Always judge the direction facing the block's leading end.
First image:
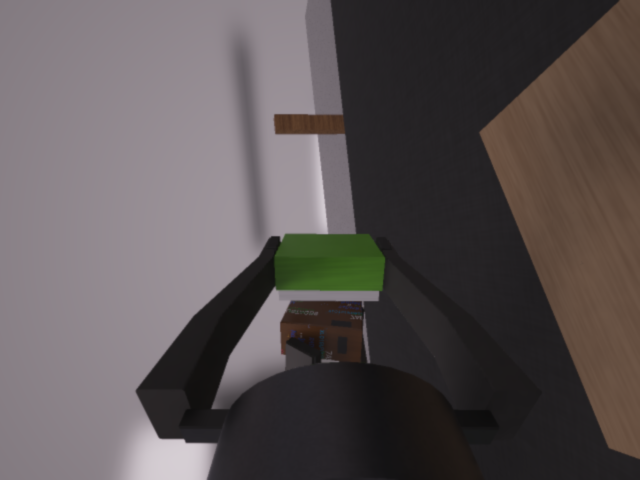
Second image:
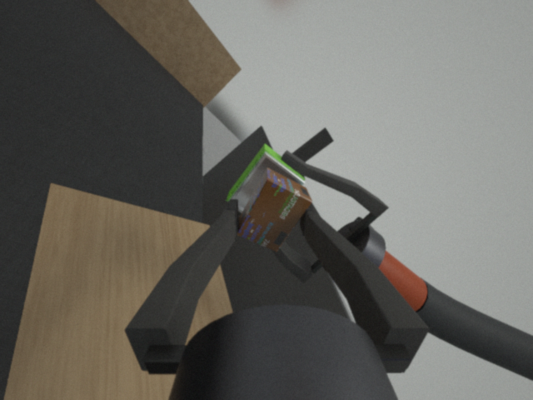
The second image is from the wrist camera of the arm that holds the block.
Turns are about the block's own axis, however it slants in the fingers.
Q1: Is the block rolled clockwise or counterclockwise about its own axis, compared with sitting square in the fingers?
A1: Counterclockwise
